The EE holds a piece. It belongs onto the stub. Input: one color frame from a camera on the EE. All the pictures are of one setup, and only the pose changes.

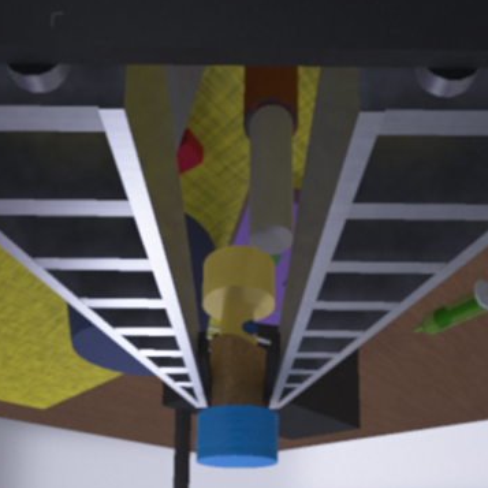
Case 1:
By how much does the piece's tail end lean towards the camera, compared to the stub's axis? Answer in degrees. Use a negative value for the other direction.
0
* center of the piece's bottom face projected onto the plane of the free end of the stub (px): (239, 238)
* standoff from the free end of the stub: 11 mm

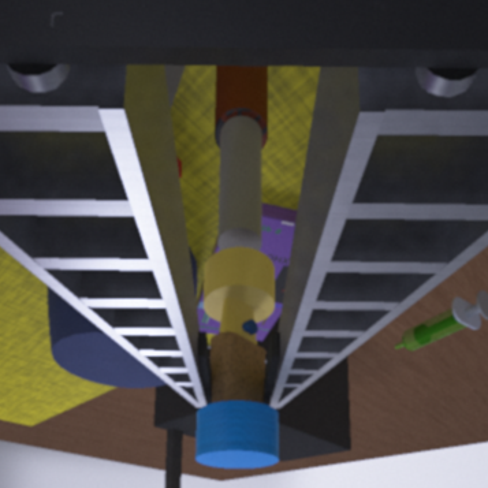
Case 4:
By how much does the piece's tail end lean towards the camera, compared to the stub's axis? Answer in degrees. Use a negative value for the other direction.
0
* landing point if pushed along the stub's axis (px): (239, 243)
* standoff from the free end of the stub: 11 mm

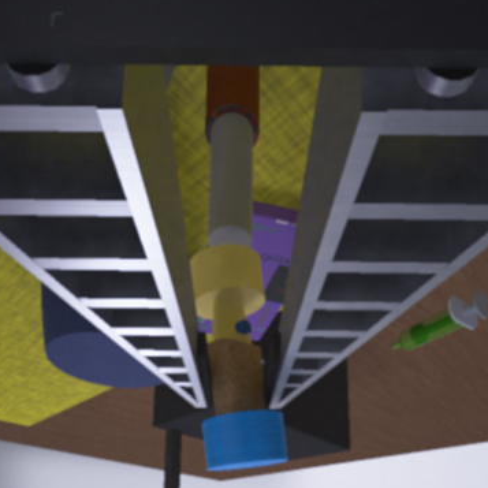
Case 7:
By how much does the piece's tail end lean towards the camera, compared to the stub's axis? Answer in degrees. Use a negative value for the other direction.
-8
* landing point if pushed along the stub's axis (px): (224, 233)
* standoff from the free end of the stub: 13 mm

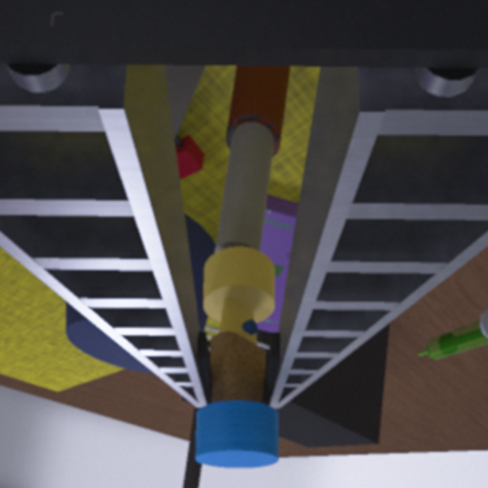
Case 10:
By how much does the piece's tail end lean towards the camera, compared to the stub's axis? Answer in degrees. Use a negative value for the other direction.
4
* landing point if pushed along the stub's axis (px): (241, 257)
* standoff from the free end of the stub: 5 mm

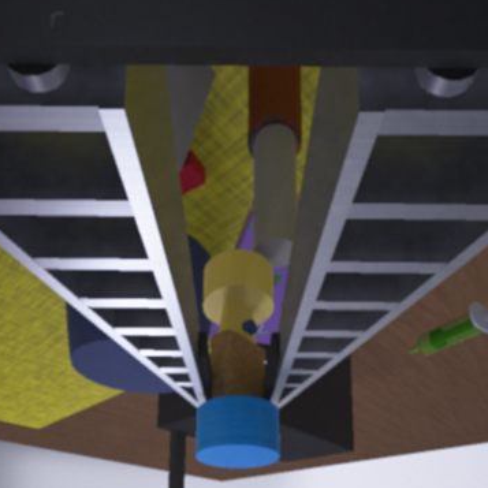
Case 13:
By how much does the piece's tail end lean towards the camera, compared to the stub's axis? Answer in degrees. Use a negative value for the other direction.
3
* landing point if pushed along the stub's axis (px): (238, 260)
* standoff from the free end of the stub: 6 mm

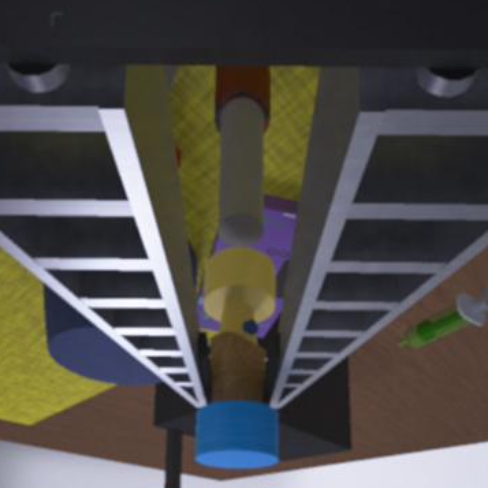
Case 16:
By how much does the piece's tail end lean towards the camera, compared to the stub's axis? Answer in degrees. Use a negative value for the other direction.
0
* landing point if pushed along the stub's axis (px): (240, 244)
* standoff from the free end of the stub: 11 mm

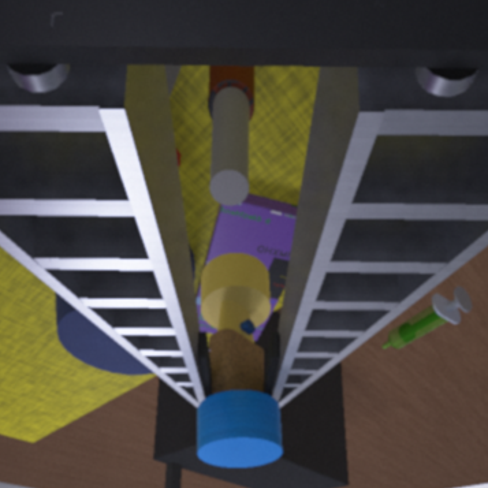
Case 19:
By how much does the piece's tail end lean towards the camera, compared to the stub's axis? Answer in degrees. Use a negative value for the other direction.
1
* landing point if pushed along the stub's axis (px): (236, 181)
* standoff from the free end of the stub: 48 mm

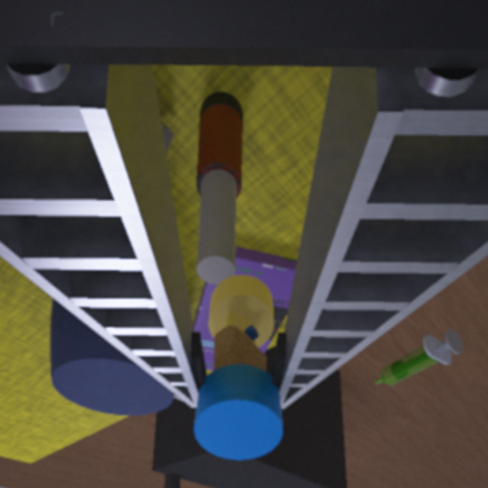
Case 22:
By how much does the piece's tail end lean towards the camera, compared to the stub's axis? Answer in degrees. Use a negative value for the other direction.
19
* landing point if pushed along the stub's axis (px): (242, 269)
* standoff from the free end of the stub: 18 mm
